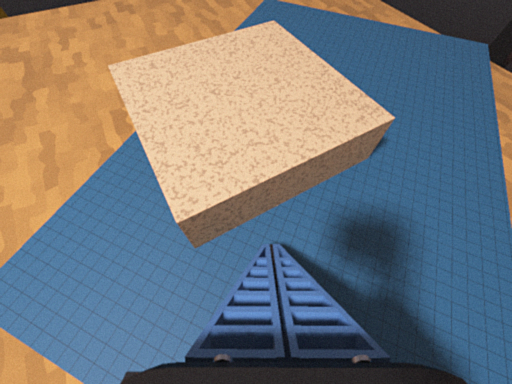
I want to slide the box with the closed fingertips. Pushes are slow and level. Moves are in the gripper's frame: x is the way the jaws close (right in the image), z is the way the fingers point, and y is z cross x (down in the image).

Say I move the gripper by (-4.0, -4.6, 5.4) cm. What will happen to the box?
It slides, and turns clockwise by about 20° (seen from above).

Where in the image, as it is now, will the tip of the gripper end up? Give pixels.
(212, 153)

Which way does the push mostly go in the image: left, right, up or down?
up

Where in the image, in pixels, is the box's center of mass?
(241, 113)
